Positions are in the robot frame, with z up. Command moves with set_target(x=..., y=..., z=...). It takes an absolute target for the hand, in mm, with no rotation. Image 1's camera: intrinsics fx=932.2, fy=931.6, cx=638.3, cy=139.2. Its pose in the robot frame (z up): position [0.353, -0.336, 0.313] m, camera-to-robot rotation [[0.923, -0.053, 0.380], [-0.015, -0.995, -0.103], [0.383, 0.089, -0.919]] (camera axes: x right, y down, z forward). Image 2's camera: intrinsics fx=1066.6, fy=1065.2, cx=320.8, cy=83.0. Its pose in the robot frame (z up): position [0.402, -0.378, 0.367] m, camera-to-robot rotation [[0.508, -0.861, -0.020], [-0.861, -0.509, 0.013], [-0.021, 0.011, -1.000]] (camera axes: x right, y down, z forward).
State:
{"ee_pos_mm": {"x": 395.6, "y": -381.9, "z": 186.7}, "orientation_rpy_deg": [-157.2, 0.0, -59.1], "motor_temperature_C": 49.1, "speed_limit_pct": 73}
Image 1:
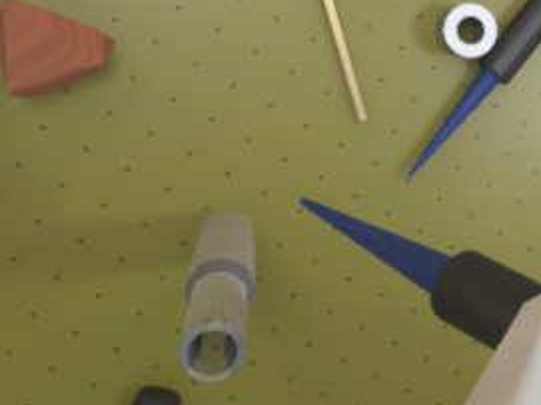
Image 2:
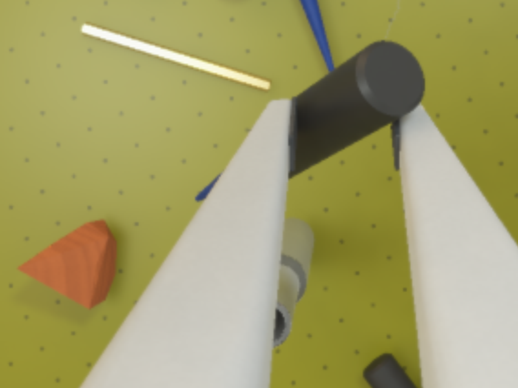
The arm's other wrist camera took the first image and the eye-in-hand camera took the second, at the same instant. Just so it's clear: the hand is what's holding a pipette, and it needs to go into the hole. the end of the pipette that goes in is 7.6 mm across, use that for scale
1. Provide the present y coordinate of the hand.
-381.9 mm
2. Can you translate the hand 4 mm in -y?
set_target(x=395.6, y=-385.9, z=186.7)
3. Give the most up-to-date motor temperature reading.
49.1 C
